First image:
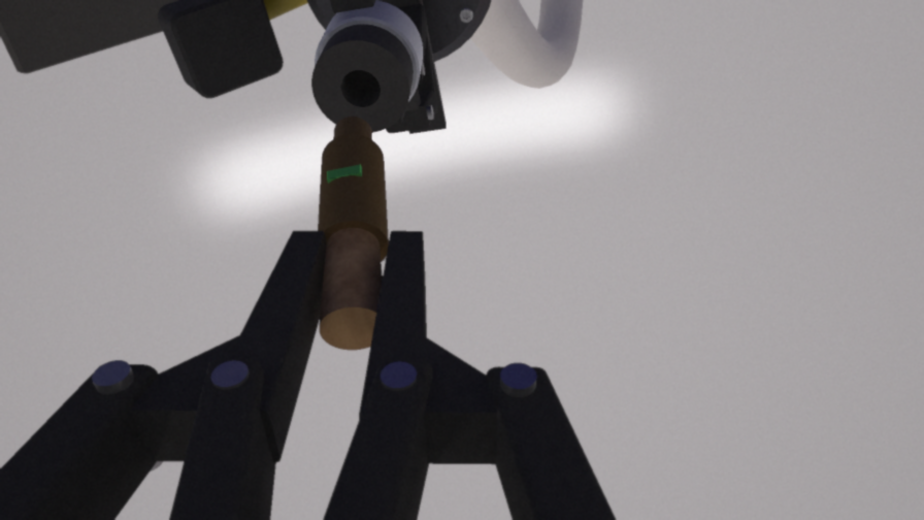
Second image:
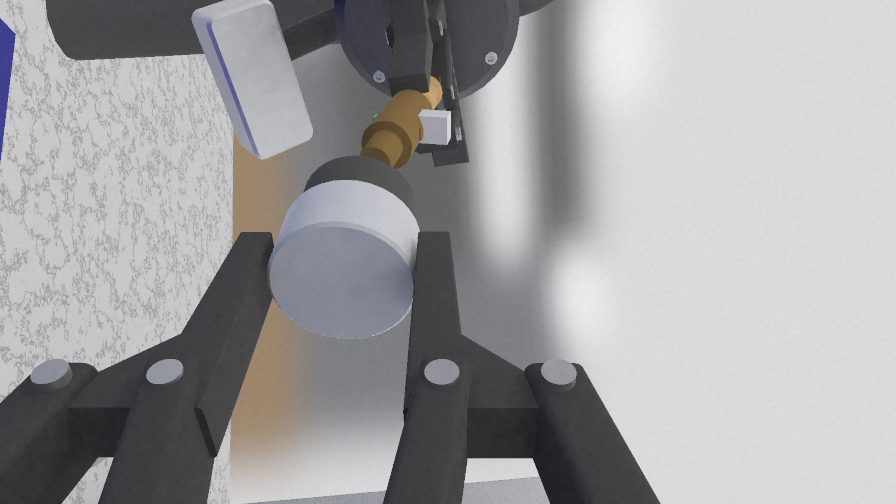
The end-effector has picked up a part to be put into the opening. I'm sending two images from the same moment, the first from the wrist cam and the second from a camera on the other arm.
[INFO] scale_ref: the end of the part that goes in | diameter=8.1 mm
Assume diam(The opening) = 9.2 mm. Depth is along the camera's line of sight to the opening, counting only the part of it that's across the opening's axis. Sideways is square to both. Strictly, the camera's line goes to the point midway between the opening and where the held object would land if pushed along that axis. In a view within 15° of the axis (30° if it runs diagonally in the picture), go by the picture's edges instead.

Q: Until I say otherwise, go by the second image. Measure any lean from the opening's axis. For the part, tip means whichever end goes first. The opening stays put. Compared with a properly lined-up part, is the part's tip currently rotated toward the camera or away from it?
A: The tip is rotated 3° toward the camera.

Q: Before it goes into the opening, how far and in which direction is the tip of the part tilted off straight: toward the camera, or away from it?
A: 3° toward the camera

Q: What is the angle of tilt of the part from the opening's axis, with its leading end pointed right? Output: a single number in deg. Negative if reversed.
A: -11

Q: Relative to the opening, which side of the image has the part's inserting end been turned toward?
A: Left

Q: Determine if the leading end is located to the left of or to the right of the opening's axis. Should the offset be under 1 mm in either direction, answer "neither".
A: Right

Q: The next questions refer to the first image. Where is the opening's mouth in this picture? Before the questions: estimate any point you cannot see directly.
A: (360, 88)

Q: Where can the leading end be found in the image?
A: (353, 130)

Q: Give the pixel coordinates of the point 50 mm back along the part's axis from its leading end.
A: (353, 309)

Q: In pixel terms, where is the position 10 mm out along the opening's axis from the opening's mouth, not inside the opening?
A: (354, 106)

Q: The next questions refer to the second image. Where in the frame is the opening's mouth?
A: (359, 205)

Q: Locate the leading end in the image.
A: (374, 162)

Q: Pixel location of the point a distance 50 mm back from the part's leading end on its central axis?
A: (421, 96)

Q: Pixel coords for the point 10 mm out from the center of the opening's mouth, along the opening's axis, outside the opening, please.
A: (365, 181)

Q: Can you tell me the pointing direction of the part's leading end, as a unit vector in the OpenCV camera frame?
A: [-0.18, 0.49, -0.85]

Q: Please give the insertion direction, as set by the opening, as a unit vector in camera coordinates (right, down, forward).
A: [-0.01, 0.58, -0.81]

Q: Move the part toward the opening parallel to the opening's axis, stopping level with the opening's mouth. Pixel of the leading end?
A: (365, 209)

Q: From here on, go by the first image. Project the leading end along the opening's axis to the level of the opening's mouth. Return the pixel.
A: (365, 92)

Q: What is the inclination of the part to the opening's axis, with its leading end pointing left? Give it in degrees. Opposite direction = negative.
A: 10

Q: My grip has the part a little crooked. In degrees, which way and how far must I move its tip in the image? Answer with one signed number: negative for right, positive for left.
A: -10°
